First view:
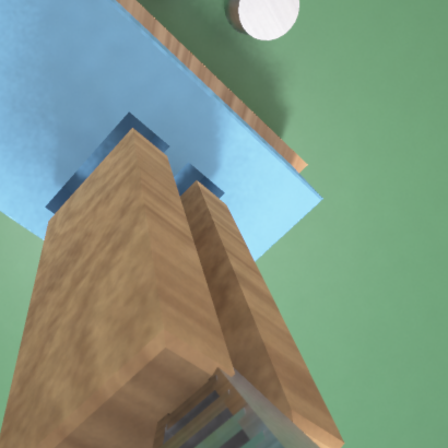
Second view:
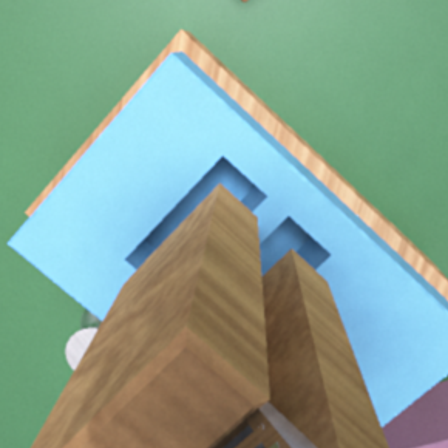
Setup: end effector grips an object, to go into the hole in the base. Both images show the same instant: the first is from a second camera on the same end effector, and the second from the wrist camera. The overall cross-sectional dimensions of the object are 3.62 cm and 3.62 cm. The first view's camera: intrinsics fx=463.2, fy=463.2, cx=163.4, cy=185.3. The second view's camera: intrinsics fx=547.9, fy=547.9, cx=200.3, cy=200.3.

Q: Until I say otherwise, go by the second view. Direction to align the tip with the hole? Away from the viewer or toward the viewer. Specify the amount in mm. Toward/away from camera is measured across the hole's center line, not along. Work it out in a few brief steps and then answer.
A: The second view: tip at (224, 280), hole at (226, 257)
The first view: tip at (138, 210), hole at (135, 199)
Let g be the gap along the axis, d the offset away from the second view's camera, and s the offset to the right in the second view
s ≈ -0.4 mm
In the second view it looks 5.9 mm out along the axis: 0.37 g + 0.93 d = 5.9
In the first view it looks 3.2 mm out along the axis: 0.43 g - 0.9 d - 0.06 s = 3.2
Solving: g = 11.3 mm, d = 1.9 mm
=> toward, 1.9 mm
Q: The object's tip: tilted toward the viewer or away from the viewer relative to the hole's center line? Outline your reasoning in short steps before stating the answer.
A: Tip at (224, 280)
30 mm back along its center line: (217, 338)
If it were straight, that would be at (221, 343)
The difference has a component of 4.7 px toward the viewer
At about 4.46 px/mm, that's 4.7 / 4.46 = 1.1 mm
Its tail end leans asin(1.1 / 30) = 2° that way, so its tip points away from the viewer
=> away
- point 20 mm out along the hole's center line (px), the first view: (138, 231)
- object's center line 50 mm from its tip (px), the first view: (154, 335)
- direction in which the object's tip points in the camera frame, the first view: [-0.11, -0.43, 0.90]
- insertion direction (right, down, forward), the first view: [-0.09, -0.40, 0.91]
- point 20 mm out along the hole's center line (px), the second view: (225, 288)
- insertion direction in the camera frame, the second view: [0.06, -0.27, 0.96]
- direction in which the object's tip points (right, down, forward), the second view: [0.08, -0.24, 0.97]
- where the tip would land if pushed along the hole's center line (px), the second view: (224, 263)
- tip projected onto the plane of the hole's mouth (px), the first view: (137, 194)
